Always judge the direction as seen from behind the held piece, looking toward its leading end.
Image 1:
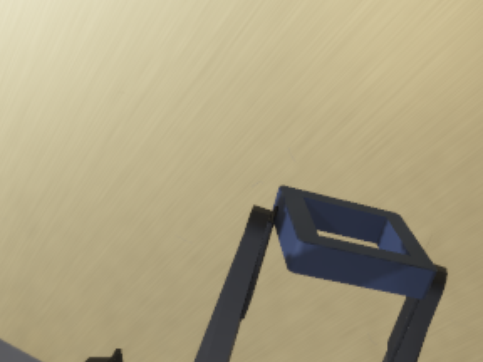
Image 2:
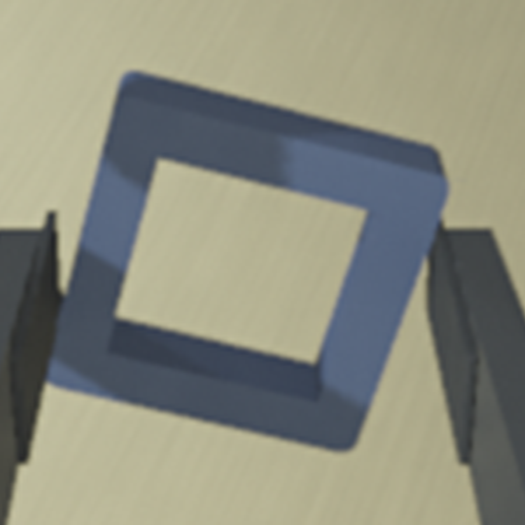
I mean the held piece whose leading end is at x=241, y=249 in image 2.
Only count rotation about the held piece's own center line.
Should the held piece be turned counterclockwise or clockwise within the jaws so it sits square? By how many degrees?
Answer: Counterclockwise, 15.3°
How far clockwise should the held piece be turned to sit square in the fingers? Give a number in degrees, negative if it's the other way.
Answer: -15.3
